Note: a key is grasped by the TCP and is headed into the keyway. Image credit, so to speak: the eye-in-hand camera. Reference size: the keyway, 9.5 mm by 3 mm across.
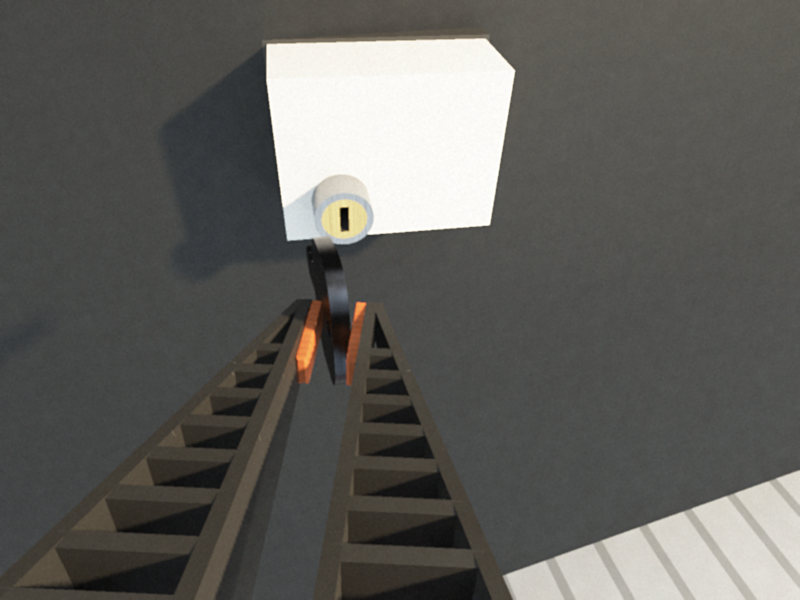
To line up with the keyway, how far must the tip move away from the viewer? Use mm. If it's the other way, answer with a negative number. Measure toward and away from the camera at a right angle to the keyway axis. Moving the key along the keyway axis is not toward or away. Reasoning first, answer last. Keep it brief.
Tip at (311, 253), keyway at (344, 219)
Gap along the axis ≈ 34.5 mm
Pushed straight in, it lands at (304, 185)
Its miss has a component of 38.4 px toward the viewer
Scale that way ≈ 2.74 px/mm
Offset = 38.4 / 2.74 = 14.0 mm
So: 14.0
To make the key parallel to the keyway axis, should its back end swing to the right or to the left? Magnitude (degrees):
6° left
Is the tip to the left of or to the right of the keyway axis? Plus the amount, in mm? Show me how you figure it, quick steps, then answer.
Tip at (311, 253), keyway at (344, 219)
Gap along the axis ≈ 34.5 mm
Pushed straight in, it lands at (304, 185)
Its miss has a component of 34.8 px to the left
Scale that way ≈ 3.18 px/mm
Offset = 34.8 / 3.18 = 10.9 mm
So: 10.9 mm left
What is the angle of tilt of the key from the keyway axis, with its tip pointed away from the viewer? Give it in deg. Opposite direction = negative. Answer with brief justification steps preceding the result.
If it were straight, the key would be seen about 37° from end-on
It's seen about 21° from end-on
Its back end leans 37 - 21 = 16° toward the viewer, so its tip points away from the viewer
So: 16
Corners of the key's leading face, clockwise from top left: (305, 248), (315, 247), (316, 257), (306, 258)
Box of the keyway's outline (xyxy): [339, 206, 349, 232]
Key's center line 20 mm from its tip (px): (321, 283)
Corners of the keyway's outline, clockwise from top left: (339, 207), (348, 206), (349, 231), (340, 232)
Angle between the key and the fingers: 18°
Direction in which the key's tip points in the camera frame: [-0.26, -0.42, 0.87]
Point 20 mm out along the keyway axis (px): (351, 256)
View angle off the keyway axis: 34°
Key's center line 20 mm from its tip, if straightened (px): (316, 303)
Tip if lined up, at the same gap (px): (357, 287)
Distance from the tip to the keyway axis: 17.8 mm
